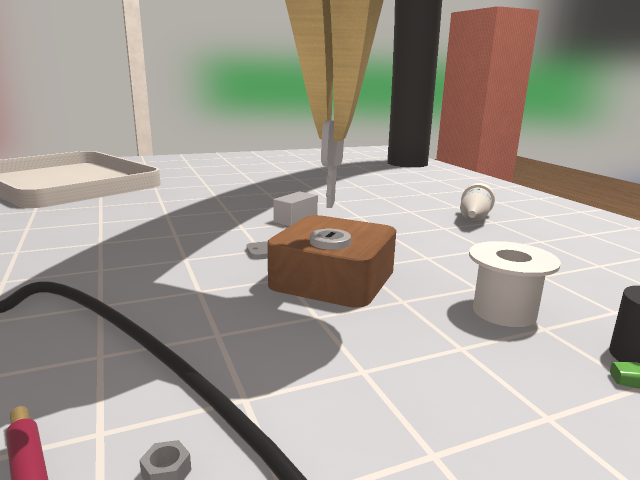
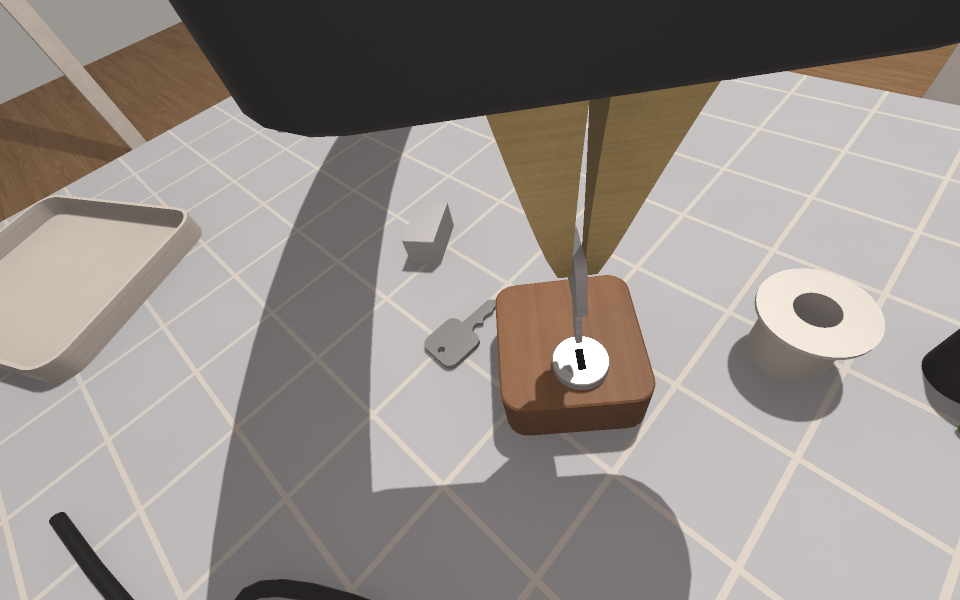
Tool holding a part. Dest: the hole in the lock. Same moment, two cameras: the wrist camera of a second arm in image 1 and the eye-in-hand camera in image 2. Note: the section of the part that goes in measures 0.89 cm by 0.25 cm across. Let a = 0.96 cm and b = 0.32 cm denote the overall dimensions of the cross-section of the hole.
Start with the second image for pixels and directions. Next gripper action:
Swing the part's rear end 3° right and 8° toward the camera, pivoting on its tip. Shift the part 1.1 mm right and 0.6 mm away from the camera. Then slide it straight in.
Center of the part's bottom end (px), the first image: (329, 207)
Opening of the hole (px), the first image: (330, 234)
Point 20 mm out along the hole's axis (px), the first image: (331, 199)
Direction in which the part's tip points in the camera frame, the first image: [-0.06, 0.98, 0.20]
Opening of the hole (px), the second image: (580, 359)
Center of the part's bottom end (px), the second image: (578, 340)
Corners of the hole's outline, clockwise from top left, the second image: (574, 349), (582, 348), (586, 369), (578, 370)
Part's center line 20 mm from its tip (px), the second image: (577, 303)
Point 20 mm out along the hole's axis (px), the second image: (582, 332)
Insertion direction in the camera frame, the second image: [0.15, 0.59, 0.79]
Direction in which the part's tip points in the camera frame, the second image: [0.18, 0.70, 0.70]
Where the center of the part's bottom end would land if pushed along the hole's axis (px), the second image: (577, 360)
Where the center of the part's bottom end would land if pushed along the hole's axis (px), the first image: (328, 234)
